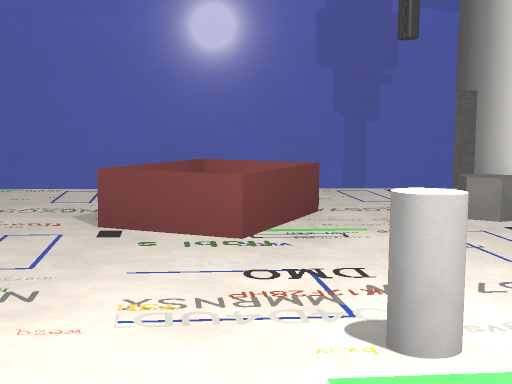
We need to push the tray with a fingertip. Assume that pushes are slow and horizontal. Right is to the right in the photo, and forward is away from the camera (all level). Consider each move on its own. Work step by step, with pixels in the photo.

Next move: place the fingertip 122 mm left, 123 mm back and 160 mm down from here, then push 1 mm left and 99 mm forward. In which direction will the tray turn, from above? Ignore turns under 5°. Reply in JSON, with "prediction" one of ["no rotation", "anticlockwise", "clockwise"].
Center of mass: (218, 200)
Path: (284, 219) to (278, 205)
Looking along the push, its line passes 57 mm right of the center of mass.
Pushing on the right turns it counterclockwise.
Answer: {"prediction": "anticlockwise"}

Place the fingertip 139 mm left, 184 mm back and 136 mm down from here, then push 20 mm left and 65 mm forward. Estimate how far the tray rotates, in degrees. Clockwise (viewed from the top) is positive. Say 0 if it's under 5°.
Center of mass: (218, 200)
Path: (264, 198) to (239, 189)
Looking along the push, its line passes 1 mm left of the center of mass.
The fingertip meets that side 50° from head-on, so it slides along it, and the force ends up left of the center of mass.
That turns it clockwise.
Answer: 12

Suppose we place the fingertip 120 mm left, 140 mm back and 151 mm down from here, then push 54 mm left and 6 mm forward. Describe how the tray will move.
Center of mass: (218, 200)
Path: (288, 211) to (220, 209)
Looking along the push, its line passes 87 mm left of the center of mass.
Pushing on the left turns it clockwise.
Answer: It slides, and turns clockwise by about 15° (seen from above).

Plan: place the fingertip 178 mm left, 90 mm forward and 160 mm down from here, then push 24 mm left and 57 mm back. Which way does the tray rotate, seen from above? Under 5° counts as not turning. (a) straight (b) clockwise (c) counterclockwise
Center of mass: (218, 200)
Path: (226, 192) to (201, 197)
Looking along the push, its line passes 51 mm right of the center of mass.
Pushing on the right turns it counterclockwise.
Answer: c

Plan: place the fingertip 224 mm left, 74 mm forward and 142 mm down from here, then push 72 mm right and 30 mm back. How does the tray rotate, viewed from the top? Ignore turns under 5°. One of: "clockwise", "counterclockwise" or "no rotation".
Center of mass: (218, 200)
Path: (184, 177) to (250, 180)
Looking along the push, its line passes 93 mm left of the center of mass.
Pushing on the left turns it clockwise.
Answer: clockwise
